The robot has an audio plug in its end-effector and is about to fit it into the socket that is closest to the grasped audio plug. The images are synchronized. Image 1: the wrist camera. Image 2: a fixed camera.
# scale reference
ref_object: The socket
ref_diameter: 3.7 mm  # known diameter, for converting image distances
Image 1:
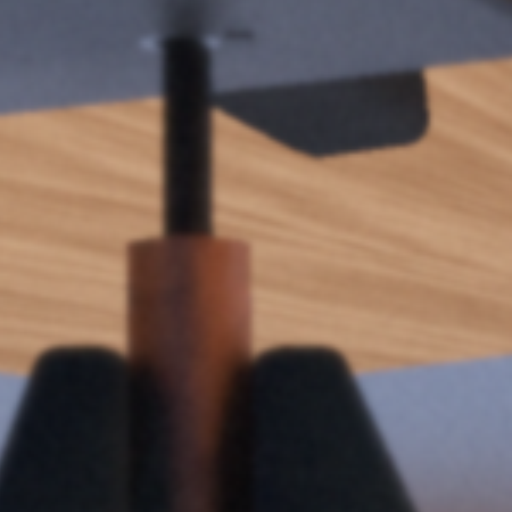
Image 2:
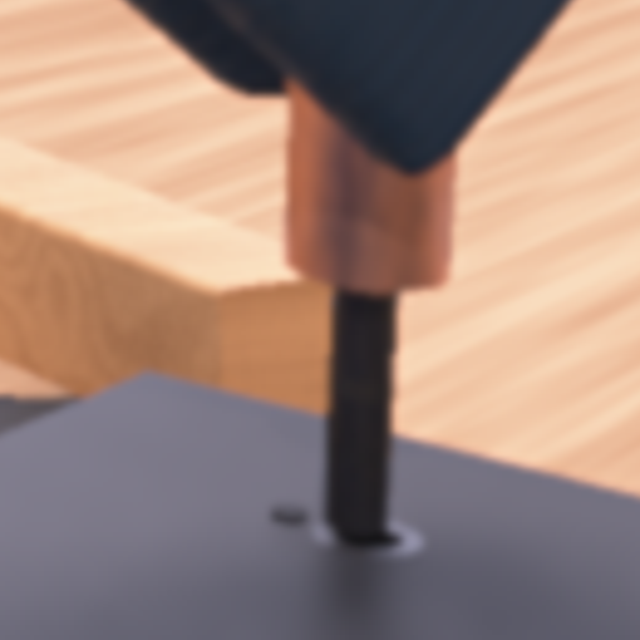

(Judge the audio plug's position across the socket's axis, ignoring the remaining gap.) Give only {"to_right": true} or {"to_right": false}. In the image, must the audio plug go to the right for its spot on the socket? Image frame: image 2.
{"to_right": true}
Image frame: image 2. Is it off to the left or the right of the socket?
left
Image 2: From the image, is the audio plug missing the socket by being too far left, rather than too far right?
Yes
